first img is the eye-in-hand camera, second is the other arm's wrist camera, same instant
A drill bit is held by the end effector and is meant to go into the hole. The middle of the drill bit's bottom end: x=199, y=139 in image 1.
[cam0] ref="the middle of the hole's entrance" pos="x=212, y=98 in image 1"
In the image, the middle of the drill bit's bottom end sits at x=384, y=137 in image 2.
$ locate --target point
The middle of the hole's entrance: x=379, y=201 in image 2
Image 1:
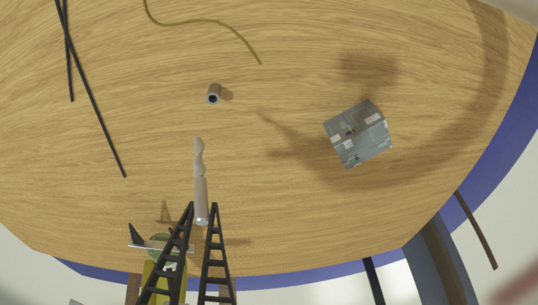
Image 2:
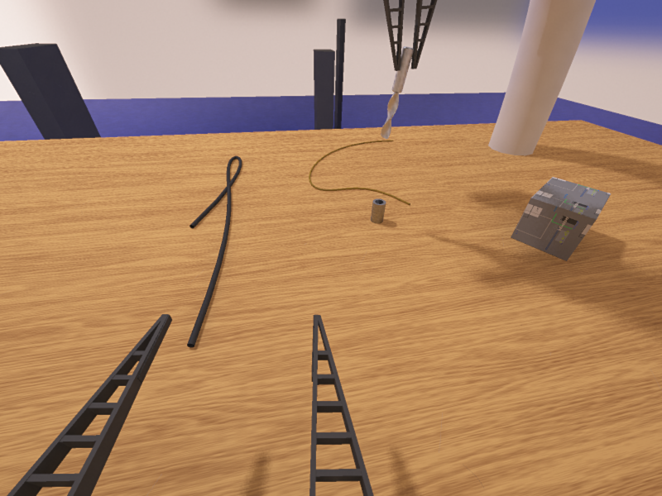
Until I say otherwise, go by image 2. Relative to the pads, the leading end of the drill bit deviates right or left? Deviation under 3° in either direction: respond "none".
left
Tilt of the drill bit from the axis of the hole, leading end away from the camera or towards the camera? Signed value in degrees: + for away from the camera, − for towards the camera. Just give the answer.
0
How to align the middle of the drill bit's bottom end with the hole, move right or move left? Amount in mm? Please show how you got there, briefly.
Leading end at x=384, y=137, hole at x=379, y=201
Gap along the axis ≈ 71.3 mm
Pushed straight in, it lands at x=375, y=201
Its miss has a component of 3.8 px left
Scale that way ≈ 0.89 px/mm
Offset = 3.8 / 0.89 = 4.3 mm
Final answer: right, 4.3 mm
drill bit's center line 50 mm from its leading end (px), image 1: x=200, y=190
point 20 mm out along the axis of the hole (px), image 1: x=210, y=108
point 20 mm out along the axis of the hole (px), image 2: x=381, y=185
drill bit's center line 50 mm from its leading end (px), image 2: x=399, y=79
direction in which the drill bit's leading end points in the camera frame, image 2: [-0.15, 0.75, 0.64]
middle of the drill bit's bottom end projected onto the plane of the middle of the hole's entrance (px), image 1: x=209, y=97
